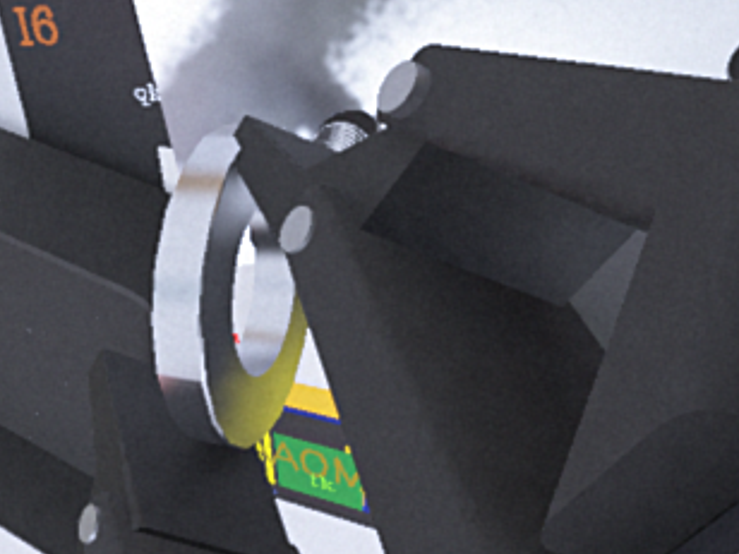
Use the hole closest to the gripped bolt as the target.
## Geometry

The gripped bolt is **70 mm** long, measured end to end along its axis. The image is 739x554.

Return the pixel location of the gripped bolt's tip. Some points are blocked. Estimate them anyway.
(341, 147)
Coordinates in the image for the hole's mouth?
(349, 137)
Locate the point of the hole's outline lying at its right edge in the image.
(380, 132)
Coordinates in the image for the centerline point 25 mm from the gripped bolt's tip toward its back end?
(297, 211)
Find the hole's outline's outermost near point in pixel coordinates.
(345, 111)
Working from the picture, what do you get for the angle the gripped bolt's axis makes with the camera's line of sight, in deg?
27
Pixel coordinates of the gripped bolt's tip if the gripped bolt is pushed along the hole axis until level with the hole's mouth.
(339, 133)
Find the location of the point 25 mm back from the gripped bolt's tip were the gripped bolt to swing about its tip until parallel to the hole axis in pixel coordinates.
(350, 219)
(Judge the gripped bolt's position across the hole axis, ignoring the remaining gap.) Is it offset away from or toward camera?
Toward
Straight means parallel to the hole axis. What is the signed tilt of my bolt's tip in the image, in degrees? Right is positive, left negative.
17°
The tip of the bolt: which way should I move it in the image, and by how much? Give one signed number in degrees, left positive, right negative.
17°
